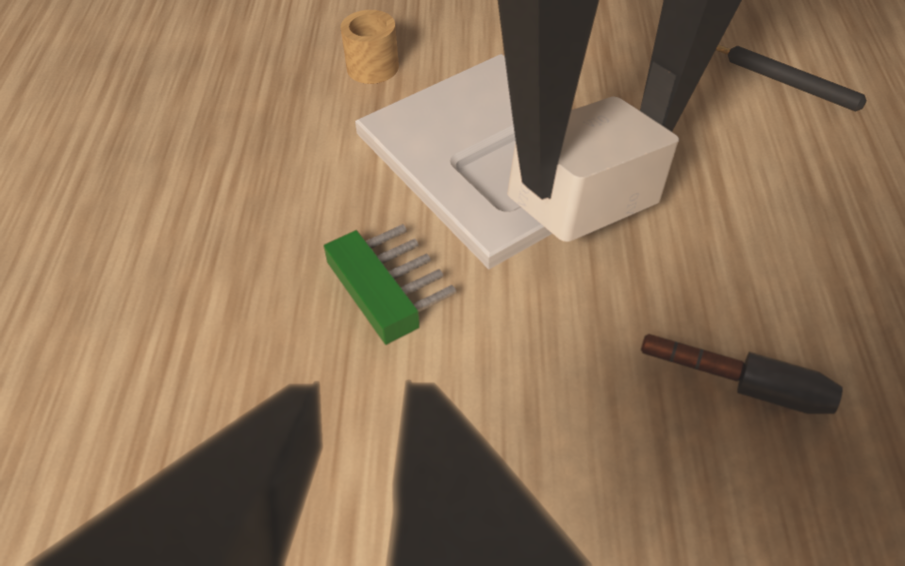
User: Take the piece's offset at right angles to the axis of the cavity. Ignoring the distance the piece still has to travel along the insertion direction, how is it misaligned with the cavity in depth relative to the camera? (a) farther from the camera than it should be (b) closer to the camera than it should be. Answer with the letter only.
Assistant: b

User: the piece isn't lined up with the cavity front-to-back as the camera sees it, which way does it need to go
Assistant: back, away from the camera

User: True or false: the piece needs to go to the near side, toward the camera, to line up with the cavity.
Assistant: False

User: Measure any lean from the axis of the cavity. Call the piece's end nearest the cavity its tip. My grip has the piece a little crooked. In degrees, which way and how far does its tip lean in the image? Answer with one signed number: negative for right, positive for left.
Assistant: 5°

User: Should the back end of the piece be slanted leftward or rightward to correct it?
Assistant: It should be slanted leftward.

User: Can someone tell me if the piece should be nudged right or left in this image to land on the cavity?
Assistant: It should be nudged left.

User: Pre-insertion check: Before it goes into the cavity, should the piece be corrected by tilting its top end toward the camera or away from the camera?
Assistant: Its top end should be tilted 9° toward the camera.

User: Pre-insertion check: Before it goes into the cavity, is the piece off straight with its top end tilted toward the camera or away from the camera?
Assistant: Its top end is tilted 9° away from the camera.

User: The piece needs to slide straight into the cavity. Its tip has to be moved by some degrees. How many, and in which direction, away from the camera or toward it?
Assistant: 9 degrees, away from the camera.
